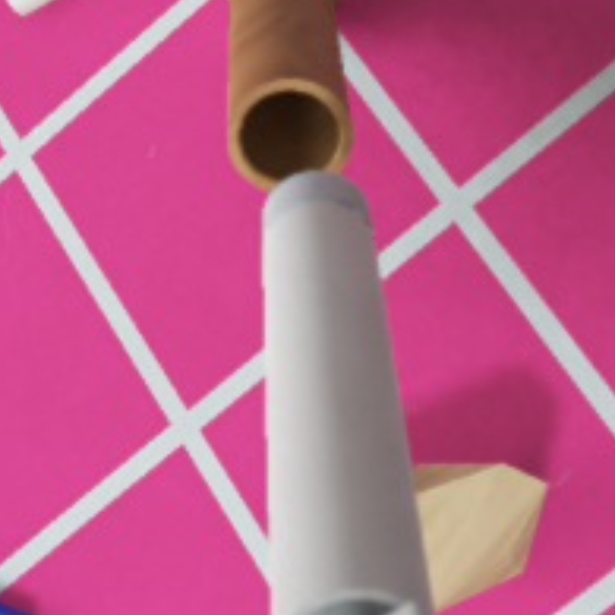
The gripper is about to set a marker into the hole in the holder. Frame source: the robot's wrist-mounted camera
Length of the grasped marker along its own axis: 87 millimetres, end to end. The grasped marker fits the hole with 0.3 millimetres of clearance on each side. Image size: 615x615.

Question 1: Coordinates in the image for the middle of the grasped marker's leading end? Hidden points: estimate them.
[316, 215]
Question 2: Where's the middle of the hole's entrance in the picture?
[290, 137]
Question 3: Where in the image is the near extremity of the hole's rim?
[286, 91]
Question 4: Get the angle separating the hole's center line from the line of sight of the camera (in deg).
25
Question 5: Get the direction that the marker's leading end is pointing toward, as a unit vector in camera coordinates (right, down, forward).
[-0.03, -0.36, 0.93]
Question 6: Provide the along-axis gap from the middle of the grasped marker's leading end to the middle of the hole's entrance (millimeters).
24
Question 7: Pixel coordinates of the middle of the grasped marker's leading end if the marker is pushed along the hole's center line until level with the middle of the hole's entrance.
[308, 128]
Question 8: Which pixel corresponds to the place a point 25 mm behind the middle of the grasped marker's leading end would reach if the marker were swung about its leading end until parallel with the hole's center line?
[327, 331]
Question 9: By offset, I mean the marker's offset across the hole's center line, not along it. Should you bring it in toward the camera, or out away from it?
Out away from it
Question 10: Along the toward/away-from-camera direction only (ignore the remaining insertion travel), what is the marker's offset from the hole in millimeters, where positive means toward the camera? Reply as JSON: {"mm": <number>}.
{"mm": 1}
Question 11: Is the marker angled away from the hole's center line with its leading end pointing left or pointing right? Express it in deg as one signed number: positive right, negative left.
0
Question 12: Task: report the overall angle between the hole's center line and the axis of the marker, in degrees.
0
